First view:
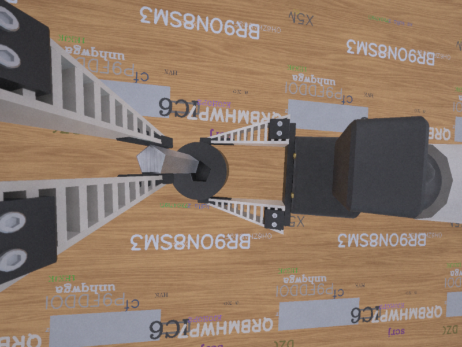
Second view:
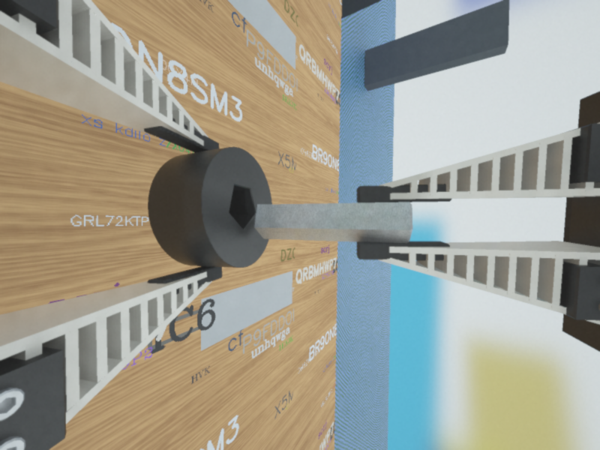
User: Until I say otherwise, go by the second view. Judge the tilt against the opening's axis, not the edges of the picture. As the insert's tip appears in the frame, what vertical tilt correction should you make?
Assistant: Tip tilted down

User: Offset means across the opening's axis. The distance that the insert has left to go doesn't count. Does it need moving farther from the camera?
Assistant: No.

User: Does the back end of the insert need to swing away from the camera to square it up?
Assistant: No

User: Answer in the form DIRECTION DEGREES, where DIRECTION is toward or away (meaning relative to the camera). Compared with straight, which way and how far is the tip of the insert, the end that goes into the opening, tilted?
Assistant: toward 2.1

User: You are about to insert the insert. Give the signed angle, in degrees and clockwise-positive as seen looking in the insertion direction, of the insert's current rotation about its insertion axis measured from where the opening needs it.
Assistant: -4.4°

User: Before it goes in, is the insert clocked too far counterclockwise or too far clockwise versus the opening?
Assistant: counterclockwise

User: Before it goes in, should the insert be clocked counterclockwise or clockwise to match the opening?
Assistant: clockwise

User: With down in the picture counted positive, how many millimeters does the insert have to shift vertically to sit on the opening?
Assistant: -6.6 mm

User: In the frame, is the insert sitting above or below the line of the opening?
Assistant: Below
